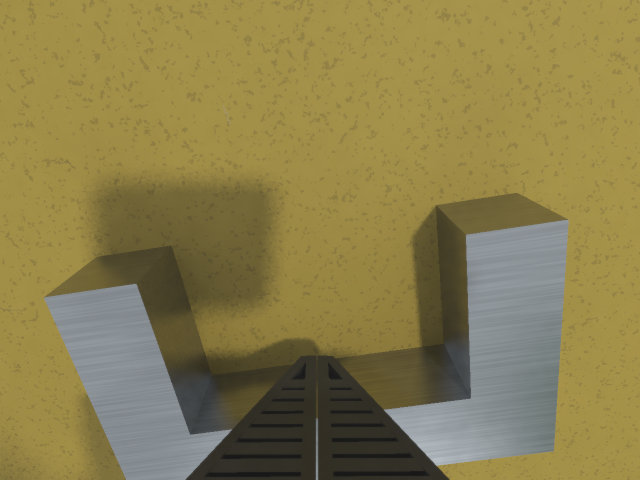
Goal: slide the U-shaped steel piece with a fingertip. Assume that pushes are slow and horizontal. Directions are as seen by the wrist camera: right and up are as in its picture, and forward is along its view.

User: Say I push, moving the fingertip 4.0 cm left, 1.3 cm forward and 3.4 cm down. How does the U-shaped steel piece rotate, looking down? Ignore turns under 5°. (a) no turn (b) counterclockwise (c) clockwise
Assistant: b

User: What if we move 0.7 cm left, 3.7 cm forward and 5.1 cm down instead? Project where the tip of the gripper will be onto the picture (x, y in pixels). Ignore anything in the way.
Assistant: (300, 456)

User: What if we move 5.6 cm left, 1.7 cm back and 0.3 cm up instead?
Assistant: (117, 370)

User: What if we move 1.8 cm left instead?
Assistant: (262, 362)
